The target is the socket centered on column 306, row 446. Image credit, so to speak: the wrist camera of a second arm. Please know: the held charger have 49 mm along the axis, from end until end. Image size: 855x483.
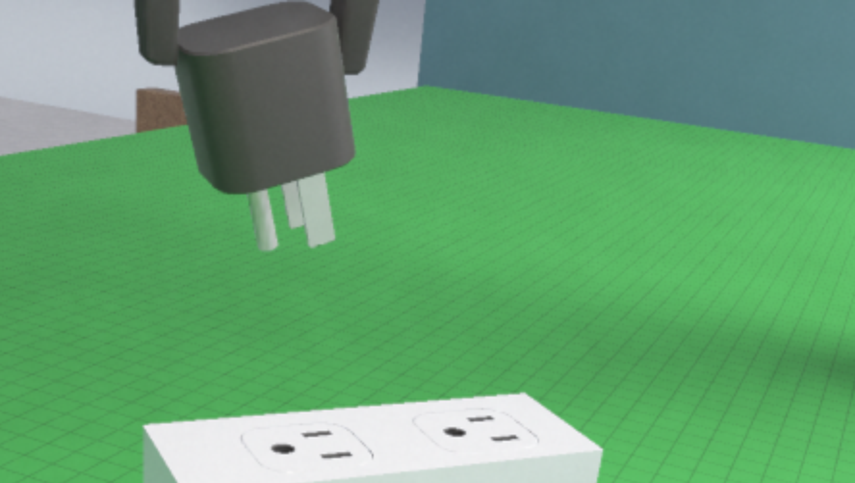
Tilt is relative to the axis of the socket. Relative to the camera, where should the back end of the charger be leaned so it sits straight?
Away from the camera
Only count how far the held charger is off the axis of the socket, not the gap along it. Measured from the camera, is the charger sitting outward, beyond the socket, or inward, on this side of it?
Outward
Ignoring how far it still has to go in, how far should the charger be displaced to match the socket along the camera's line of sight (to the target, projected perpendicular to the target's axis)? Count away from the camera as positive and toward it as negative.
-16.7 mm
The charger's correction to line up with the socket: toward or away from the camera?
Toward
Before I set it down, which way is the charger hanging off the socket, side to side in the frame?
Left
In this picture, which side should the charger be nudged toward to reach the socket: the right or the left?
It should be nudged toward the right.
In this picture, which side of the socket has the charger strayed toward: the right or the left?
It has strayed toward the left.
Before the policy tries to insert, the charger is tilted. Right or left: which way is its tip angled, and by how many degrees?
Right, 13 degrees
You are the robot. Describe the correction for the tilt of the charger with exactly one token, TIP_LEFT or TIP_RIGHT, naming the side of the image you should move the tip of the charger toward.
TIP_LEFT
